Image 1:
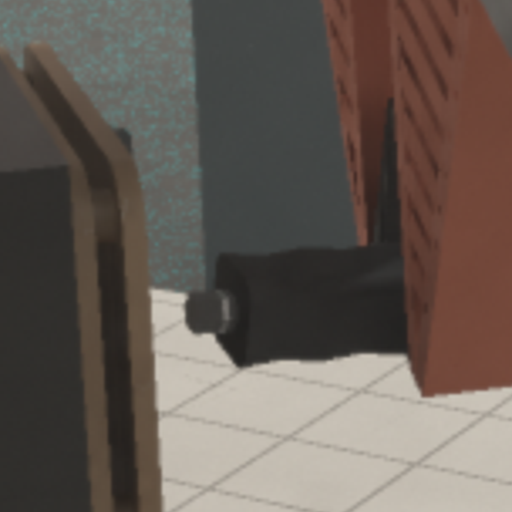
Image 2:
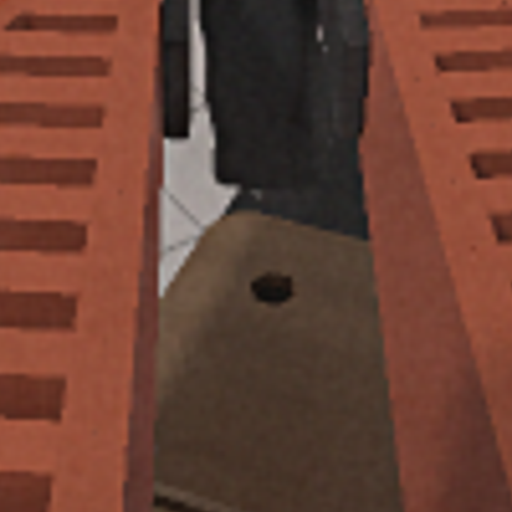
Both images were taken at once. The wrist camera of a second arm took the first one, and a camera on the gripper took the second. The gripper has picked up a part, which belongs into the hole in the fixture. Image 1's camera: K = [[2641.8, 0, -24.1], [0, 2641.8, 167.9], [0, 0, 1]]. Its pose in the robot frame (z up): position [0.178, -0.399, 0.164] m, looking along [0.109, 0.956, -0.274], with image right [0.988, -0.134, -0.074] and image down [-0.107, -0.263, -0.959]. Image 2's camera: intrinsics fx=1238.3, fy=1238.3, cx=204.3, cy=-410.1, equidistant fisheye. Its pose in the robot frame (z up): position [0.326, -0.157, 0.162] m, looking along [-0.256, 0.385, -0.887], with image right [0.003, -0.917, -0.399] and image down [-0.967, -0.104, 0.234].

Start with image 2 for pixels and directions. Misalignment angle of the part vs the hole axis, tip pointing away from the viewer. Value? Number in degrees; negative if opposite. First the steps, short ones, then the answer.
If it were straight, the part would be seen about 47° from end-on
It's seen about 55° from end-on
Its rear end leans 55 - 47 = 8° away from the viewer, so its tip points toward the viewer
Final answer: -8
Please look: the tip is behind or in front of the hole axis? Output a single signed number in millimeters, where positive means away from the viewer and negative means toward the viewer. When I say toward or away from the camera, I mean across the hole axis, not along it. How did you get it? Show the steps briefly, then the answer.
Image 2: tip at [275, 196], hole at [273, 288]
Image 1: tip at [190, 313], hole at [73, 316]
Let g be the gap along the axis, d the offset away from image 2's camera, and s the offset to the right in image 2
s ≈ -0.3 mm
In image 2 it looks 10.3 mm out along the axis: 0.68 g + 0.73 d = 10.3
In image 1 it looks 13.0 mm out along the axis: 0.99 g - 0.09 d + 0.11 s = 13.0
Solving: g = 13.3 mm, d = 1.7 mm
Final answer: +1.7
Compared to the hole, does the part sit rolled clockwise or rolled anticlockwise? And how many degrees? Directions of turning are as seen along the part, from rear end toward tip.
Can't tell exactly from this view: somewhere between 14° clockwise and 15° anticlockwise. I'd look again from closer, or from another side.
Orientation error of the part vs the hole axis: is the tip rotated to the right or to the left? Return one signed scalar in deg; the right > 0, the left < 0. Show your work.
Tip at [275, 196]
20 mm back along its center line: [262, 38]
If it were straight, that would be at [281, 51]
The difference has a component of 19.6 px to the left
At about 9.99 px/mm, that's 19.6 / 9.99 = 2.0 mm
Its rear end leans asin(2.0 / 20) = 6° that way, so its tip points to the right
Final answer: +6
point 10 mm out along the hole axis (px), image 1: [162, 306]
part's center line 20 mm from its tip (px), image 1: [356, 300]
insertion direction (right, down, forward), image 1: [-0.99, 0.11, -0.11]
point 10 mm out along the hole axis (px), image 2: [276, 228]
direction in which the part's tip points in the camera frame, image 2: [0.09, 0.99, 0.12]
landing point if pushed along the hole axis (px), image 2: [271, 278]
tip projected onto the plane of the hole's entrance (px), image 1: [73, 327]
